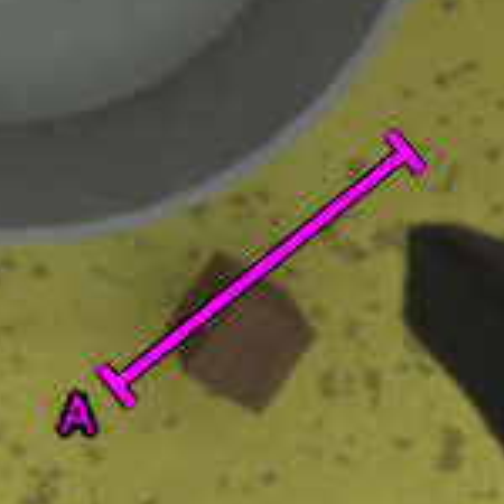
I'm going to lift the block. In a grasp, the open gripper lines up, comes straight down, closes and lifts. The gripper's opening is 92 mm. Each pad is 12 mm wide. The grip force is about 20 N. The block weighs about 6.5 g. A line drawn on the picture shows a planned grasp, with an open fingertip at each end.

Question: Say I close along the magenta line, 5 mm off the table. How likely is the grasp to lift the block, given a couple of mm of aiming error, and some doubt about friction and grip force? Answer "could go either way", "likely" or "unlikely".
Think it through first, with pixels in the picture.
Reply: Open fingertips: (116, 385) and (405, 151)
Way in: clear.
The fingers overlap it by 16 mm from their tips.
Width at the pads: 24 mm
Once gripped, the pads press on it head-on.
Weight: about 6.5 g
Center of mass: (237, 330), 6 mm horizontally from the middle of where it's gripped
The pads can hold that.
Answer: likely
